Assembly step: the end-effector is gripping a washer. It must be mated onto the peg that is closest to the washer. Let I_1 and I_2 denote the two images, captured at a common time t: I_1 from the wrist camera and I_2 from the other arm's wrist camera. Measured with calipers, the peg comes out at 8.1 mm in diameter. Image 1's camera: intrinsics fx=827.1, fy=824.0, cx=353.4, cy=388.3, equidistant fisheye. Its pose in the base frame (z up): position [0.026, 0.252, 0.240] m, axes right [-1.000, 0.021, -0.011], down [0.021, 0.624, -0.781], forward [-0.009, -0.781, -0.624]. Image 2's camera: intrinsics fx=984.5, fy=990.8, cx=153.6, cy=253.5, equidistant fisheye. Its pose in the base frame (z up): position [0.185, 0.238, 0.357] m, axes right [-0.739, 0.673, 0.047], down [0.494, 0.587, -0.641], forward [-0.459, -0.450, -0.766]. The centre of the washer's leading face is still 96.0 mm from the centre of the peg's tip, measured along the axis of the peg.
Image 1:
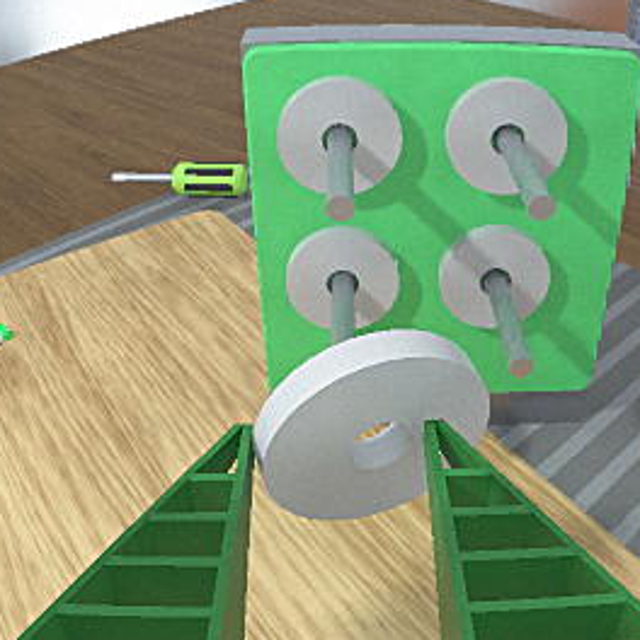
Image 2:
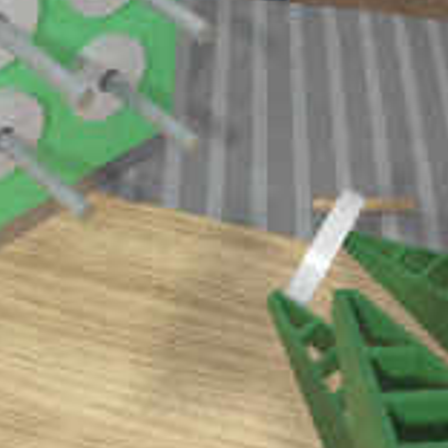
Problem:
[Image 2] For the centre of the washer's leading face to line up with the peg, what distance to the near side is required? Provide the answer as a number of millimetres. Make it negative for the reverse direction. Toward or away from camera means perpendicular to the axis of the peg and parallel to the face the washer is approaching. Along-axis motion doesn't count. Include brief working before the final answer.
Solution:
Image 2: leading end at [310, 250], peg at [85, 99]
Image 1: leading end at [366, 417], peg at [340, 209]
Let g be the gap along the axis, d the offset away from image 2's camera, and s the offset downward in image 2
s ≈ -6.9 mm
In image 2 it looks 76.6 mm out along the axis: 0.81 g + 0.58 d + 0.01 s = 76.6
In image 1 it looks 3.9 mm across the axis (right is positive): 0.6 d - 0.8 s = 3.9
Solving: g = 96.6 mm, d = -2.7 mm
So: -2.7
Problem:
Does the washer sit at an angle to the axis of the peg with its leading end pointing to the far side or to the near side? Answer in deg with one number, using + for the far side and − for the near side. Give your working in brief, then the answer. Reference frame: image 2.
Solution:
If it were straight, the washer would be seen about 70° from end-on
It's seen about 88° from end-on
Its tail end leans 88 - 70 = 18° to the far side, so its leading end points to the near side
So: -18
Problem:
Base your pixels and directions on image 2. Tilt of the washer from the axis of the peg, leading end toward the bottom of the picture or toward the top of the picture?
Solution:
down
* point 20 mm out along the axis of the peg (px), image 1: [341, 243]
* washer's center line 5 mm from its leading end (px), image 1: [376, 438]
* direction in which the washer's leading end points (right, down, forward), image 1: [-0.33, -0.70, 0.64]
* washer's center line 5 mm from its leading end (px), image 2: [325, 259]
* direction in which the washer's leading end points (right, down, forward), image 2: [-0.85, -0.50, 0.17]
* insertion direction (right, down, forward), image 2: [-0.67, -0.59, 0.45]
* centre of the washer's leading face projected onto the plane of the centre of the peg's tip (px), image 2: [95, 80]
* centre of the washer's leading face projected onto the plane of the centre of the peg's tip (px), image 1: [354, 188]
